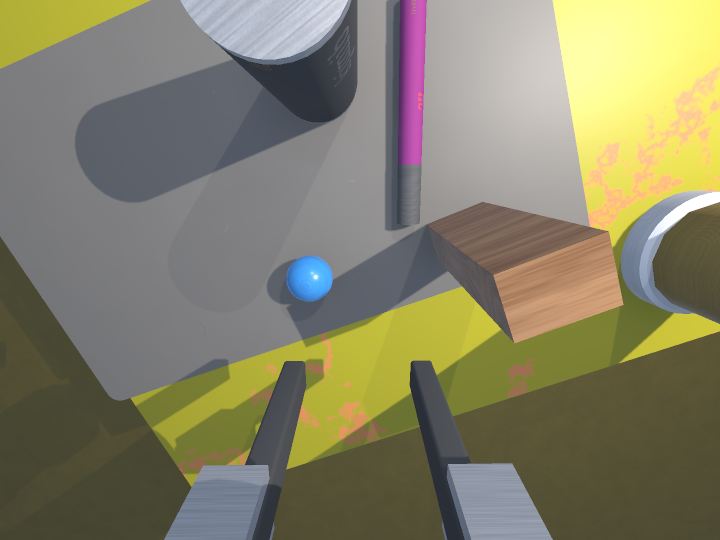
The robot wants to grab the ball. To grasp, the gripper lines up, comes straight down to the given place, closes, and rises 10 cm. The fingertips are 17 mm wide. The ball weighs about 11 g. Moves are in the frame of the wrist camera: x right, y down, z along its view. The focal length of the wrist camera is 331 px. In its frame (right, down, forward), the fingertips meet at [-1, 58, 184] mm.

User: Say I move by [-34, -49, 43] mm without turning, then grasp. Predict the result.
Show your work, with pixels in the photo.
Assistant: Open fingertips: [266, 283] and [351, 283]
Their height above the table: 30 mm
Way in: clear.
The fingers overlap it by 3 mm from their tips.
They meet a corner or a slope.
That's too steep for friction to hold.
Answer: It slips out of the fingers as they lift.

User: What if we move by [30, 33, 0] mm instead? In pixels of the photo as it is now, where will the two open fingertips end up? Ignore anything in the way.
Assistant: [360, 433] and [464, 432]

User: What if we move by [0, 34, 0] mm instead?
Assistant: [305, 434] and [410, 434]

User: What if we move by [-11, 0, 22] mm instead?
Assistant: [294, 363] and [387, 362]

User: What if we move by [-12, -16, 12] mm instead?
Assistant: [289, 340] and [387, 340]
